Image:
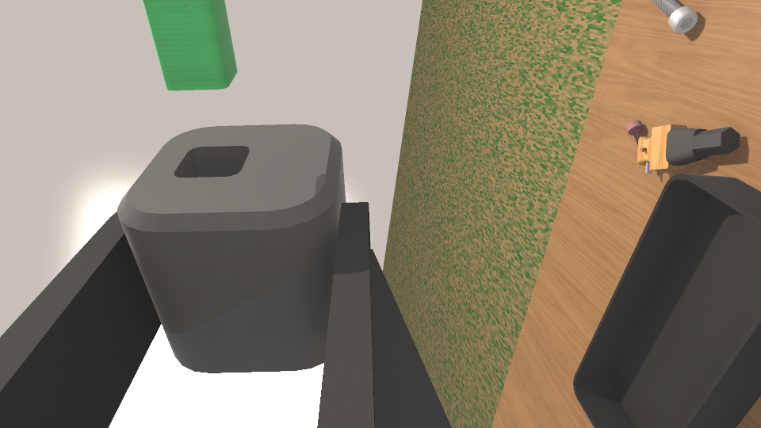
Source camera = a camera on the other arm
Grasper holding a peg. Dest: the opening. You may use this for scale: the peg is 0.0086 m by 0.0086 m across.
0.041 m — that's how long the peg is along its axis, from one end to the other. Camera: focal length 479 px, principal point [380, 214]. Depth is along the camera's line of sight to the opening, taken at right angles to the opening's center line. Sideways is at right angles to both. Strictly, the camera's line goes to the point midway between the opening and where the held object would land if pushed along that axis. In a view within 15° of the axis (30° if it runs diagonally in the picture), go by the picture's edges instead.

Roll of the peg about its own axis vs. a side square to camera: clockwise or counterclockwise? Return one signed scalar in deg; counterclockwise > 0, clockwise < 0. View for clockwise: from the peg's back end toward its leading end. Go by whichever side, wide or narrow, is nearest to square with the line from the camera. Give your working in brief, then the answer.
Across its leading end, its midline runs from [173, 80] to [233, 78]
Square to the camera, that would run from [172, 83] to [233, 75]
So it's rolled about 18° clockwise
Answer: -18
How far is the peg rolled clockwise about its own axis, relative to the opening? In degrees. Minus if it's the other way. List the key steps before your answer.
Across its leading end, its midline runs from [173, 80] to [233, 78]
Matched to the opening, that would run from [173, 80] to [233, 79]
So it's rolled about 2° counterclockwise
Answer: -2
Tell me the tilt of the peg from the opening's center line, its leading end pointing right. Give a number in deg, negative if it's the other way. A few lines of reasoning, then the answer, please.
Leading end at [203, 79]
10 mm back along its center line: [187, 6]
If it were straight, that would be at [186, 6]
The difference has a component of 0.8 px right
At about 7.85 px/mm, that's 0.8 / 7.85 = 0.1 mm
Its back end leans asin(0.1 / 10) = 1° that way, so its leading end points left
Answer: -1
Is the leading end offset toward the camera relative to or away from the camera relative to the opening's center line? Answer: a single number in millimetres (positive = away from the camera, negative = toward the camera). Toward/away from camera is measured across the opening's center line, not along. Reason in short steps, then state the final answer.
Leading end at [203, 79], opening at [213, 160]
Gap along the axis ≈ 11.3 mm
Pushed straight in, it lands at [219, 148]
Its miss has a component of 10.6 px away from the camera
Scale that way ≈ 2.83 px/mm
Offset = 10.6 / 2.83 = 3.7 mm
Answer: 3.7
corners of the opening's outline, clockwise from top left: [191, 147], [252, 145], [238, 176], [170, 178]
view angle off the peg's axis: 72°
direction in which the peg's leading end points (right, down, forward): [0.01, 0.82, 0.57]
